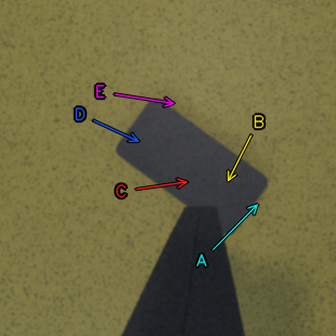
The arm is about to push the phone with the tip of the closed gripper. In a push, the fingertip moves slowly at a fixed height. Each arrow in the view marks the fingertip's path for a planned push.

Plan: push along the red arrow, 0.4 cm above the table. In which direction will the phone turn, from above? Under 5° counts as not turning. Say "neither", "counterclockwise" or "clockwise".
counterclockwise
